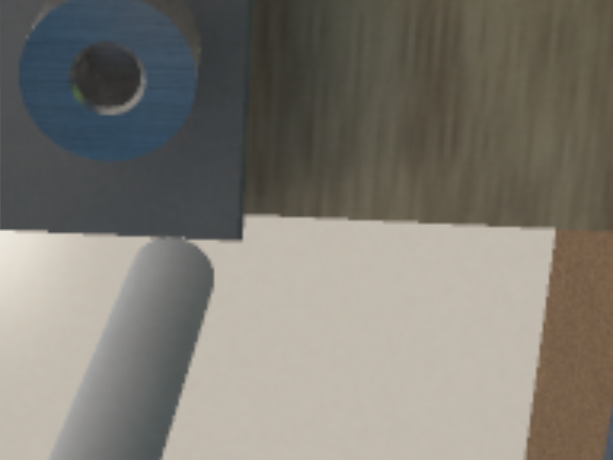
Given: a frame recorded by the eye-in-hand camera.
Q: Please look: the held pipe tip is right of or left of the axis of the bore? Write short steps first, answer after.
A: Tip at [172, 276], bore at [107, 78]
Gap along the axis ≈ 53.4 mm
Pushed straight in, it lands at [196, 85]
Its miss has a component of 88.9 px right
Scale that way ≈ 7.88 px/mm
Offset = 88.9 / 7.88 = 11.3 mm
So: Right
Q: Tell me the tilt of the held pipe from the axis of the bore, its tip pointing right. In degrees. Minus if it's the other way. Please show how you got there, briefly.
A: Tip at [172, 276]
30 mm back along its center line: [113, 438]
If it were straight, that would be at [150, 449]
The difference has a component of 38.2 px left
At about 12.71 px/mm, that's 38.2 / 12.71 = 3.0 mm
Its tail end leans asin(3.0 / 30) = 6° that way, so its tip points right
So: +6
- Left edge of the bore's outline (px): [74, 72]
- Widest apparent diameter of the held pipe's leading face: 85 px
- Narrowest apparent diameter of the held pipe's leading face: 76 px
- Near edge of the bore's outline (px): [113, 48]
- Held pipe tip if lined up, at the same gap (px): [54, 267]
